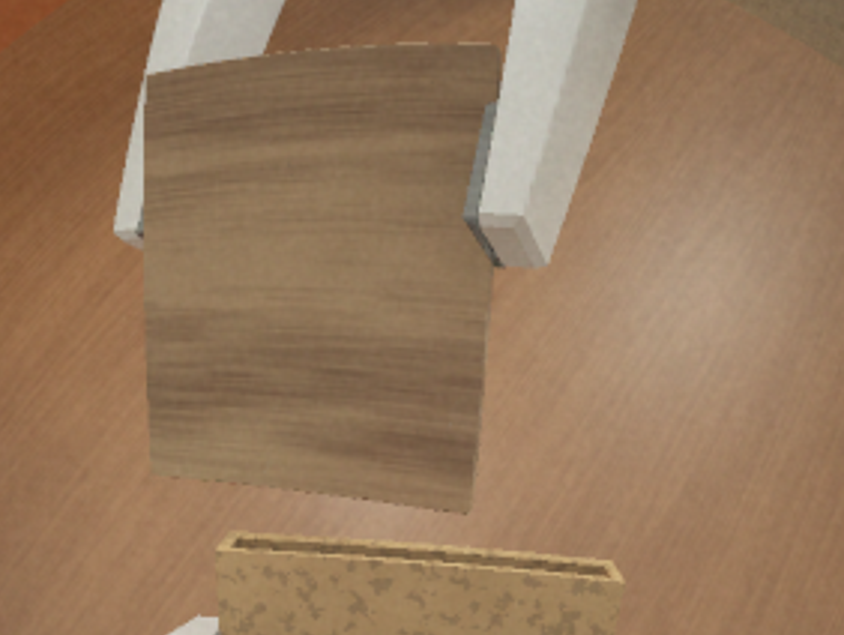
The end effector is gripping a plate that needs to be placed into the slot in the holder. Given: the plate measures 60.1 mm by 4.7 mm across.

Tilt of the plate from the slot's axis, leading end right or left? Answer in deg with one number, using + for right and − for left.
0
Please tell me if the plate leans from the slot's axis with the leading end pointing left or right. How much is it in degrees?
0°
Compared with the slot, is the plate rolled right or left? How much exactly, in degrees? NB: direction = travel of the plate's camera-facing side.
13° left
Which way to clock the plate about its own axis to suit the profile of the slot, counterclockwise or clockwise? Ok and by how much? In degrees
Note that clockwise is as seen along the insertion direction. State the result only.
13° counterclockwise
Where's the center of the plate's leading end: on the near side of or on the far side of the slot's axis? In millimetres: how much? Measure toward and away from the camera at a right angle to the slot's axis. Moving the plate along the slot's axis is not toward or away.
17 mm to the far side
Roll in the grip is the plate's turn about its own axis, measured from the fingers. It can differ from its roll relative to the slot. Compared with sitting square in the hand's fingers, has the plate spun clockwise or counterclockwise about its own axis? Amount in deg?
12° counterclockwise
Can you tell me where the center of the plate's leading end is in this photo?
(302, 487)
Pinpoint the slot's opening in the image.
(422, 553)
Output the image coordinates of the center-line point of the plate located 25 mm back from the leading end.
(304, 347)
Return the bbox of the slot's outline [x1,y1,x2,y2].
[228, 535, 612, 576]
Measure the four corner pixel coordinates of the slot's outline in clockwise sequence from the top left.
(236, 535), (604, 564), (612, 576), (228, 546)
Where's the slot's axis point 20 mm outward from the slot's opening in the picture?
(431, 428)
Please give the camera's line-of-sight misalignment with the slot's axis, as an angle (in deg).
69
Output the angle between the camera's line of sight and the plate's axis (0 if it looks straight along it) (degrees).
74
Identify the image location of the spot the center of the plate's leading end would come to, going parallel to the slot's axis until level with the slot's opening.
(301, 513)
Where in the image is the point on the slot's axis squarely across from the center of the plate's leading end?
(424, 524)
